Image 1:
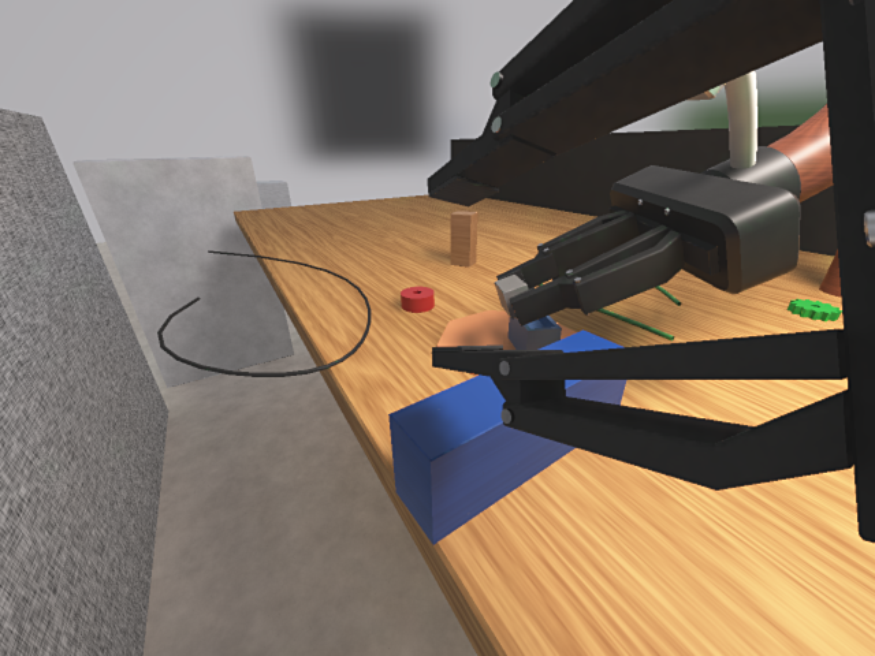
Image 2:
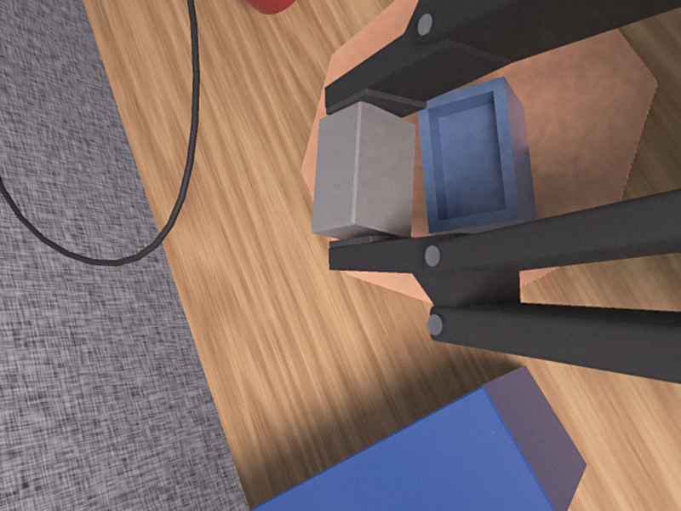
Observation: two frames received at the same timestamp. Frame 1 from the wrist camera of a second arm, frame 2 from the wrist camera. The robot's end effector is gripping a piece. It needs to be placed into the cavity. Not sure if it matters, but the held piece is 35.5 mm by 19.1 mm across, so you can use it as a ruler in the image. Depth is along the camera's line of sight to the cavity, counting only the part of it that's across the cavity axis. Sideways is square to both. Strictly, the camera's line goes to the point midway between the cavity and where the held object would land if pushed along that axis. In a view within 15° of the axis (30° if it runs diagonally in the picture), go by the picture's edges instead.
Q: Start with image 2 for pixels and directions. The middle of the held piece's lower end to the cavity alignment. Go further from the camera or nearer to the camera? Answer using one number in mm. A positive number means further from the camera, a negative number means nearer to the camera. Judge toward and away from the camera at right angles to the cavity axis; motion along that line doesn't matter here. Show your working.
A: Image 2: leading end at (391, 187), cavity at (465, 156)
Image 1: leading end at (517, 308), cavity at (534, 318)
Let g be the gap along the axis, d the offset away from image 2's camera, and s the offset downward in image 2
s ≈ 19.6 mm
In image 2 it looks 11.8 mm out along the axis: 0.39 g + 0.91 d - 0.13 s = 11.8
In image 1 it looks 6.2 mm out along the axis: 0.91 g + 0.11 d - 0.4 s = 6.2
Solving: g = 14.3 mm, d = 9.7 mm
Answer: -9.7

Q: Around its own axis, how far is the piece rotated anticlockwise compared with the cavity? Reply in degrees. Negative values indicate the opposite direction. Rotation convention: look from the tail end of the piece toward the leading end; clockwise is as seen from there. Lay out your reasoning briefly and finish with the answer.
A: Across its leading end, its midline runs from (389, 240) to (394, 135)
Matched to the cavity, that would run from (392, 239) to (391, 137)
So it's rolled about 4° clockwise
Answer: -4

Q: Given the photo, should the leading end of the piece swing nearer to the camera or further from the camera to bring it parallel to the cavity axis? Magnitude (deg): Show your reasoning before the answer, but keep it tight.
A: If it were straight, the piece would be seen about 28° from end-on
It's seen about 47° from end-on
Its tail end leans 47 - 28 = 19° further from the camera, so its leading end points nearer to the camera
Answer: further, 19 degrees

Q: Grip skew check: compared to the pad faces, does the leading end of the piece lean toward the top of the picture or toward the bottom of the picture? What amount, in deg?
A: down, 8 degrees

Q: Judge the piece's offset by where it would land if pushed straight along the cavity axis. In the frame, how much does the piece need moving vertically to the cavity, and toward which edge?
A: 19.6 mm, toward the top edge

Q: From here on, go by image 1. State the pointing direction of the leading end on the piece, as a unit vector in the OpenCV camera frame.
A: [0.35, 0.87, 0.35]

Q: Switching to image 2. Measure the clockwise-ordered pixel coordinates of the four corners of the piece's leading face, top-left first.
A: (375, 142), (415, 128), (411, 237), (369, 243)

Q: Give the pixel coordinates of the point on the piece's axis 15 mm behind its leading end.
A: (356, 175)

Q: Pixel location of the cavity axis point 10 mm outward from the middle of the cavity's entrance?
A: (455, 149)

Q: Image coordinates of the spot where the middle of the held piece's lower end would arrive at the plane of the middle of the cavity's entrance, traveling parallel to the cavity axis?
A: (409, 195)

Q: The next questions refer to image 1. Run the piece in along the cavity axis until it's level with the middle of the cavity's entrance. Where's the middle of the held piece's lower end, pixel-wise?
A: (515, 324)
